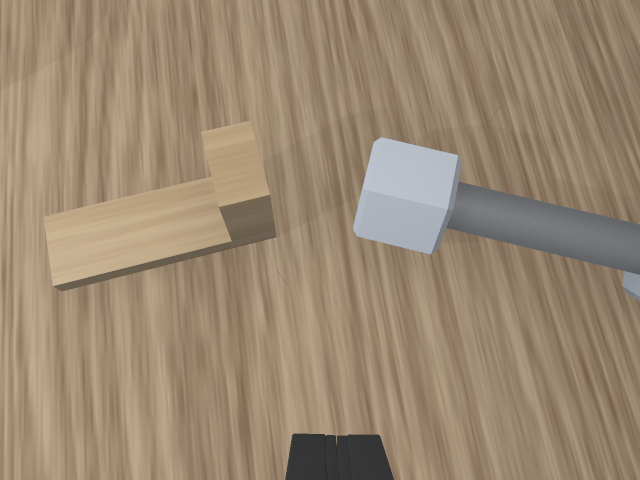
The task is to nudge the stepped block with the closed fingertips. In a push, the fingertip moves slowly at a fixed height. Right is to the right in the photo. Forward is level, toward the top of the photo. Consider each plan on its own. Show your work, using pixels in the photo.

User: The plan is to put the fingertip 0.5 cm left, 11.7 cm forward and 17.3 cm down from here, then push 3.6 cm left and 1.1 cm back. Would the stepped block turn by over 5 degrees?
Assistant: Center of mass: (196, 208)
Path: (308, 208) to (238, 227)
Looking along the push, its line passes 1.2 cm left of the center of mass.
Pushing on the left turns it clockwise.
Answer: Yes

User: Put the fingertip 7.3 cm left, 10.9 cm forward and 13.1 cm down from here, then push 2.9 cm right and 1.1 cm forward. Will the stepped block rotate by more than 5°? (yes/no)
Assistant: Center of mass: (196, 208)
Path: (157, 190) to (224, 169)
The line of the push goes through the center of mass.
That leaves almost no lever to turn it.
Answer: no

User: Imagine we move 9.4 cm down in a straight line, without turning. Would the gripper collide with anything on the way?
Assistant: Path of the gripper's tip: (335, 457) to (322, 448)
Height above the table: 18.2 cm to 8.8 cm
Nothing is in the way.
Answer: No.
